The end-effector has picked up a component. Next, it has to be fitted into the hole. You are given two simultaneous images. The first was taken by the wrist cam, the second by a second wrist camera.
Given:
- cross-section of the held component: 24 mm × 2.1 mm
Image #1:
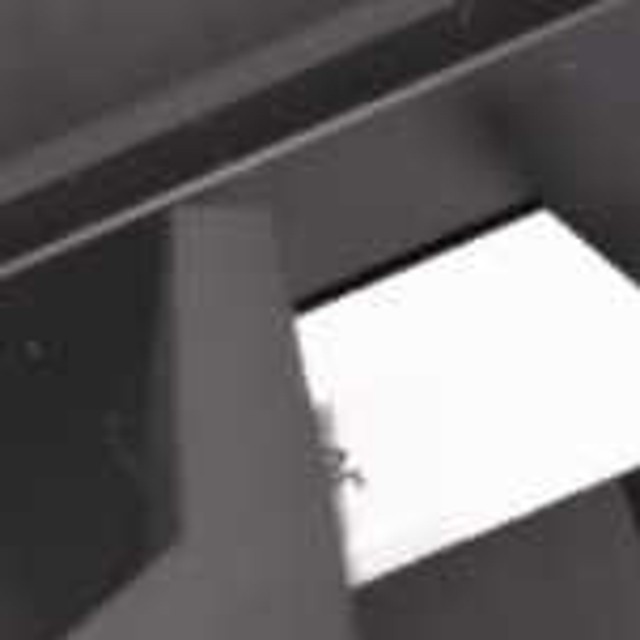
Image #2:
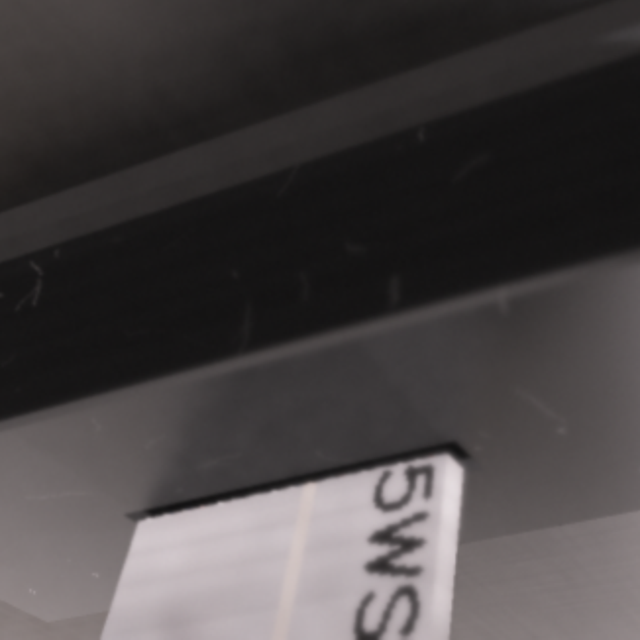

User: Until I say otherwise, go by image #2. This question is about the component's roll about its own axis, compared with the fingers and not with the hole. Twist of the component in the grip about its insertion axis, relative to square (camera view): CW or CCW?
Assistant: CCW

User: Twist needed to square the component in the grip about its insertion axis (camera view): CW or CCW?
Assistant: CW
